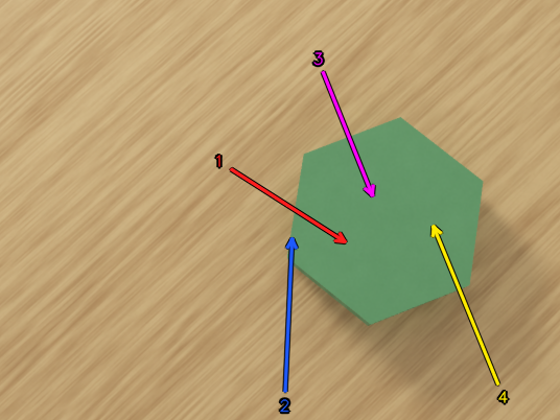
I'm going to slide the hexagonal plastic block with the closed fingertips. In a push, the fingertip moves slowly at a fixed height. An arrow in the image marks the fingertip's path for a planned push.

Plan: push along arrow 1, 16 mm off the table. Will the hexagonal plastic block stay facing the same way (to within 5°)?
No.
